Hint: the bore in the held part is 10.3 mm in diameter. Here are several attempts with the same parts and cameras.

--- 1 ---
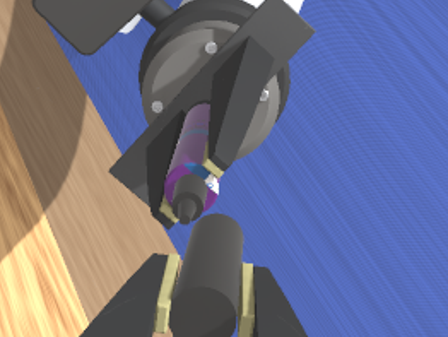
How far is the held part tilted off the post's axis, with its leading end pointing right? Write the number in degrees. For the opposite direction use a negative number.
2

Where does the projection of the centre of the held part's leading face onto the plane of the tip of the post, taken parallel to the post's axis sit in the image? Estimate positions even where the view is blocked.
(217, 234)

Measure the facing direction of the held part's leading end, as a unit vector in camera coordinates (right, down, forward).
[0.03, -0.24, 0.97]

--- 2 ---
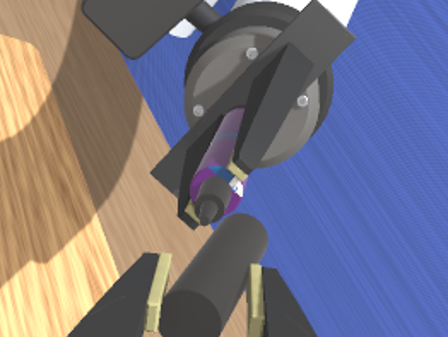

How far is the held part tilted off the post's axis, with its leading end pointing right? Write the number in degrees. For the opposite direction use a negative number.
8

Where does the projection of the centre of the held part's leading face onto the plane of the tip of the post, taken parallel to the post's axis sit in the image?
(244, 228)

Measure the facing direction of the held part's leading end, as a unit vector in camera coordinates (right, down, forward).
[0.23, -0.26, 0.94]

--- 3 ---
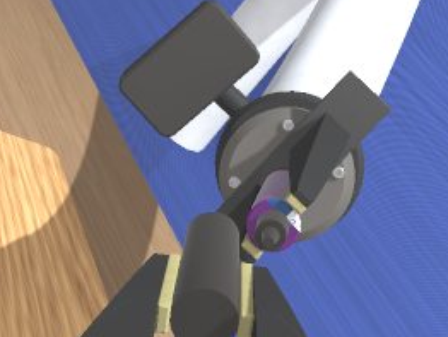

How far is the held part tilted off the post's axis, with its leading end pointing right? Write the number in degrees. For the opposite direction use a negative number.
-5

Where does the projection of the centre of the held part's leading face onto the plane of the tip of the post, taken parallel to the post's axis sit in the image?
(214, 234)

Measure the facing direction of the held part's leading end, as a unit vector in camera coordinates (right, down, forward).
[0.00, -0.26, 0.97]

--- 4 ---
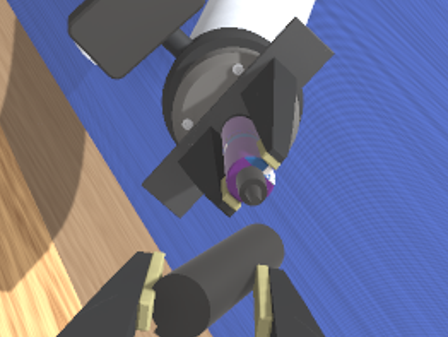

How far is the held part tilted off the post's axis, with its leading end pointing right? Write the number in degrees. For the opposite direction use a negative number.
22

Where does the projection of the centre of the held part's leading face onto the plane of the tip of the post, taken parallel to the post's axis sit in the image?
(252, 217)

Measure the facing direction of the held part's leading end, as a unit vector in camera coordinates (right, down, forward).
[0.36, -0.14, 0.92]

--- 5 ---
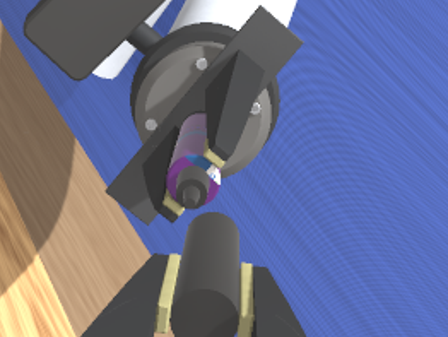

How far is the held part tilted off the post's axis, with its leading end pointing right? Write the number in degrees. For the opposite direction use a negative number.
1

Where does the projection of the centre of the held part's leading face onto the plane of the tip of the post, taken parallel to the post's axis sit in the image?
(212, 230)

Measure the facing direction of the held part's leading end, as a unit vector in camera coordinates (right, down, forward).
[0.00, -0.26, 0.97]

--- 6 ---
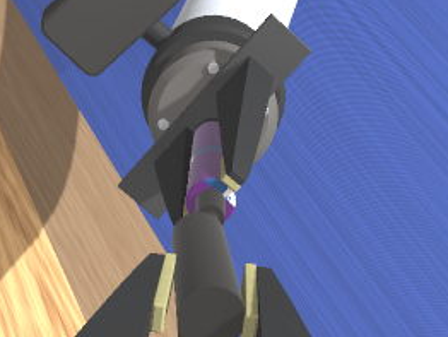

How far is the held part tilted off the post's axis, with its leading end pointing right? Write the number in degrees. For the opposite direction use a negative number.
-5

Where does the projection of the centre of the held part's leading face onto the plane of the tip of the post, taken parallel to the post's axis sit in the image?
(199, 210)

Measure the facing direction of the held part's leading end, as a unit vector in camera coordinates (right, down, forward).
[-0.11, -0.25, 0.96]

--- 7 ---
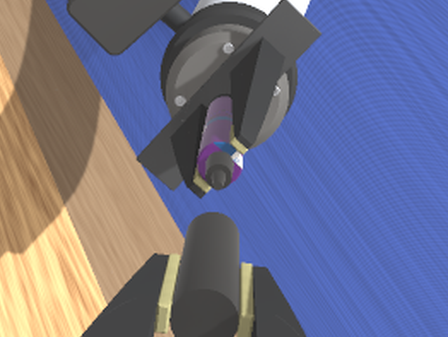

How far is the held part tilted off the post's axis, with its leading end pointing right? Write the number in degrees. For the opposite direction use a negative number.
0

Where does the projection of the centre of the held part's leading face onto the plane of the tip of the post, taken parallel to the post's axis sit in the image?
(217, 186)

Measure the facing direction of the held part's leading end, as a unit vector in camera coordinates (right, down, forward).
[0.00, -0.26, 0.97]

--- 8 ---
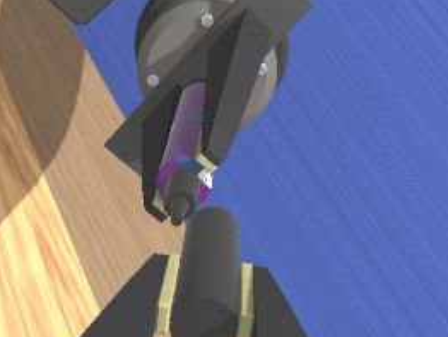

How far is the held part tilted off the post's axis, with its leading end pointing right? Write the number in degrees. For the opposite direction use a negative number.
0

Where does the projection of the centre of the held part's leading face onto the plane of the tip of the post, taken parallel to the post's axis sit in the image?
(212, 230)

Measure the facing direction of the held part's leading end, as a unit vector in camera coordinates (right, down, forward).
[0.00, -0.32, 0.95]
